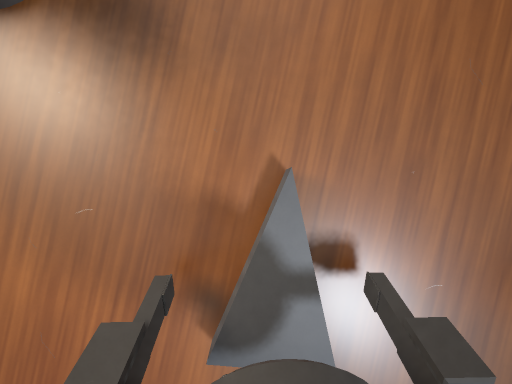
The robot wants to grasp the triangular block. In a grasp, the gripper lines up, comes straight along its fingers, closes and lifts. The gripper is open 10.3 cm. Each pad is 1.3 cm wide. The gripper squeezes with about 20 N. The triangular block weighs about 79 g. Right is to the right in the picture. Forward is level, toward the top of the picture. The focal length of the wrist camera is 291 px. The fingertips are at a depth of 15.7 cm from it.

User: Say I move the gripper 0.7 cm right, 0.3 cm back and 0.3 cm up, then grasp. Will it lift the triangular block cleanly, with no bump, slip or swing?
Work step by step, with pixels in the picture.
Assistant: Open fingertips: (185, 292) and (380, 289)
Their height above the table: 2.1 cm
Way in: clear.
The fingers overlap it by 0.6 cm from their tips.
Width at the pads: 4.7 cm
Once gripped, the pads press on it about 20° from head-on.
Weight: about 79 g
Center of mass: (276, 294)
The pads can hold that.
Answer: Yes

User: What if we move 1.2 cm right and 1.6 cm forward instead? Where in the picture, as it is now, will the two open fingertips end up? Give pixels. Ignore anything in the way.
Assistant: (196, 254) and (387, 251)

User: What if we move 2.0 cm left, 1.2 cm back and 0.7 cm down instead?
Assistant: (140, 301) and (323, 298)

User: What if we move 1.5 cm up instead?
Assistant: (166, 294) and (377, 291)

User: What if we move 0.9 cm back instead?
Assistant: (173, 300) and (364, 298)
